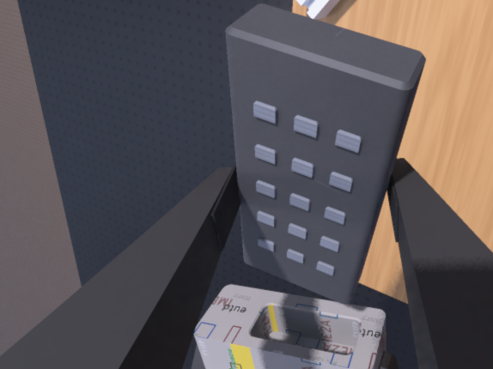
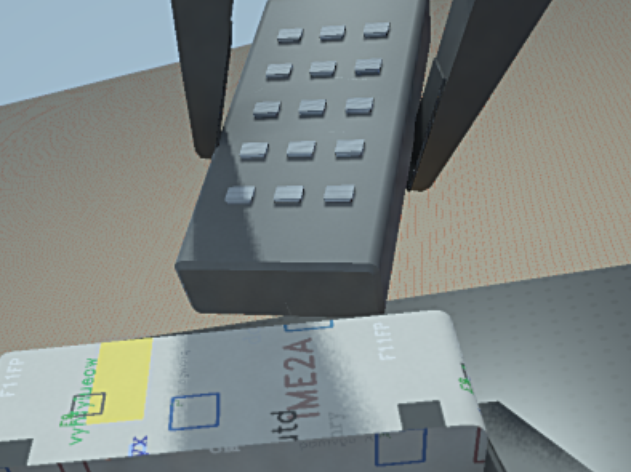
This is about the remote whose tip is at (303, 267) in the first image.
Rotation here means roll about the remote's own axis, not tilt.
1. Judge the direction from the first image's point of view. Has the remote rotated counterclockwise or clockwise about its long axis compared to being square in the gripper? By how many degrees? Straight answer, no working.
clockwise, 21.9 degrees

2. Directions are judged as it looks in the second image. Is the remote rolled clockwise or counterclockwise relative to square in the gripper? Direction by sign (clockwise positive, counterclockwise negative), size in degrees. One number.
-21.9

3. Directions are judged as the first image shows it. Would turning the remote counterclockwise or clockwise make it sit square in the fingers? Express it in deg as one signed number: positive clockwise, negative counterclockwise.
-21.9

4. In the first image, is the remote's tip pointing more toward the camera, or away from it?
away

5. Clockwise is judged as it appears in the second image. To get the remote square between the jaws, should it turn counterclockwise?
no
